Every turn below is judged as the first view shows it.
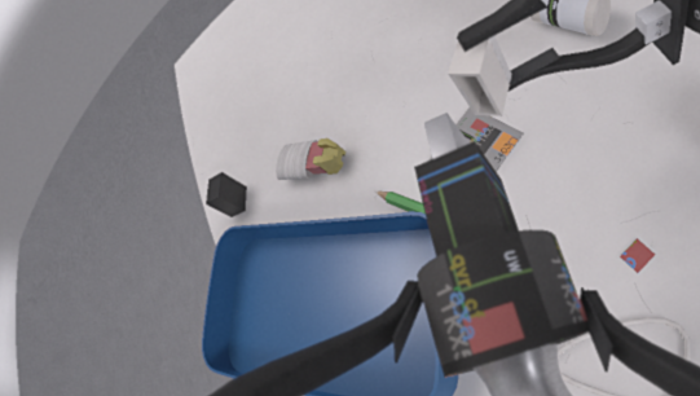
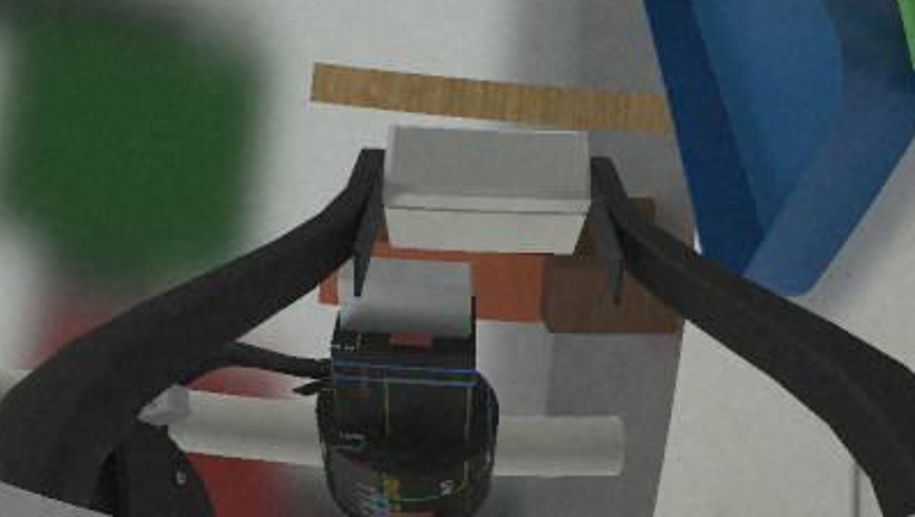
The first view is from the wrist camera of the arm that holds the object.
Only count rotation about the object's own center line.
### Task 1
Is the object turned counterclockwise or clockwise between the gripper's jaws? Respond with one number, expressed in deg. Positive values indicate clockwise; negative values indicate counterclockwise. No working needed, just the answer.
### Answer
-18

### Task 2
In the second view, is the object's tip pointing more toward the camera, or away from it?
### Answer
Toward

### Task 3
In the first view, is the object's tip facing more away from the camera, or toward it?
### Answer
Away

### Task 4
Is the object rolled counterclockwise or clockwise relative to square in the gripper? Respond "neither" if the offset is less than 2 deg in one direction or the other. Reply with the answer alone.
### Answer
Counterclockwise
